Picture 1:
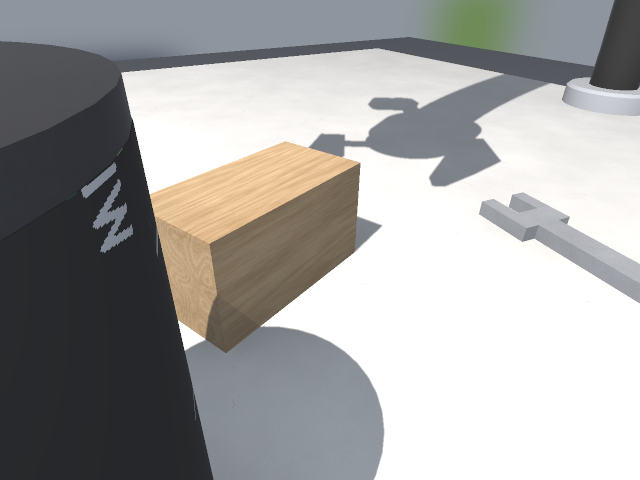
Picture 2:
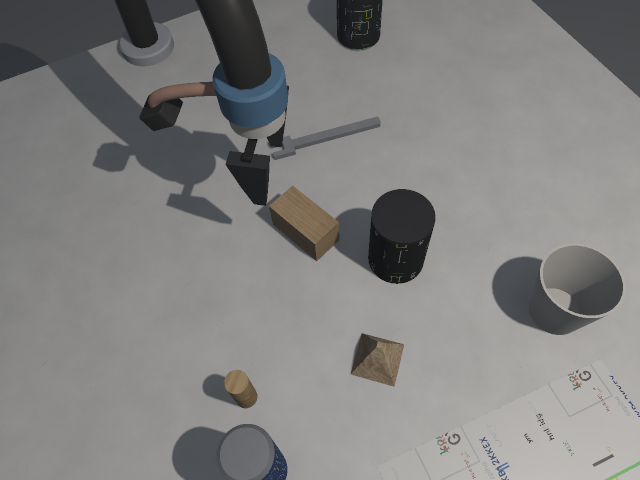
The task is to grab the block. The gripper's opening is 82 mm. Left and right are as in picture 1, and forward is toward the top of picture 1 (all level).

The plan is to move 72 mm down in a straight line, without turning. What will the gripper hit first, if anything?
Nothing
